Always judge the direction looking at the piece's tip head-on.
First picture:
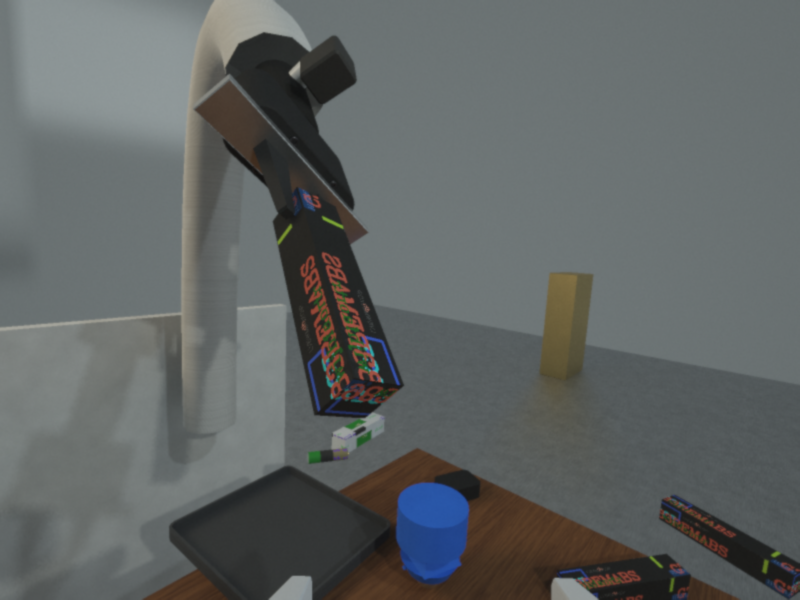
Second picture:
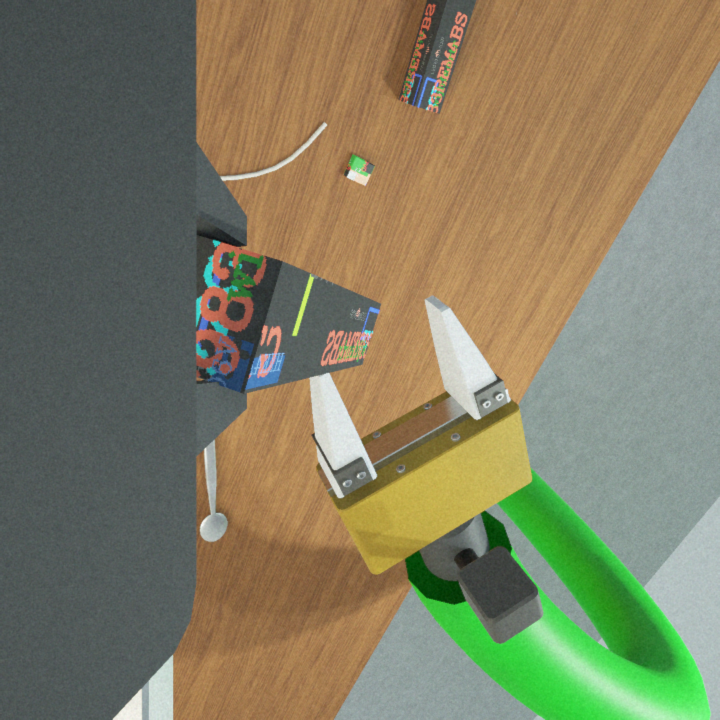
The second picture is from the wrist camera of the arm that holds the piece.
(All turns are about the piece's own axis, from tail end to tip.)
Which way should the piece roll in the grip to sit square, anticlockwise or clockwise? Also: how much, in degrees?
18 degrees clockwise
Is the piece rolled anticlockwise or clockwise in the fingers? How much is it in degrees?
18 degrees anticlockwise
